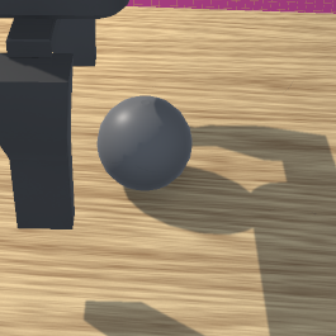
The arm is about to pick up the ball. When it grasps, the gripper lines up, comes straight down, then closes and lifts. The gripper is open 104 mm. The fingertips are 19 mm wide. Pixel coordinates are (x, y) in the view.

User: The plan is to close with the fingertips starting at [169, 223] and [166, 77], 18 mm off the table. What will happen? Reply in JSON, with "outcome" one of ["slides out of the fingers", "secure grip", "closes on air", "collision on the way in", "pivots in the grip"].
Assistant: {"outcome": "secure grip"}
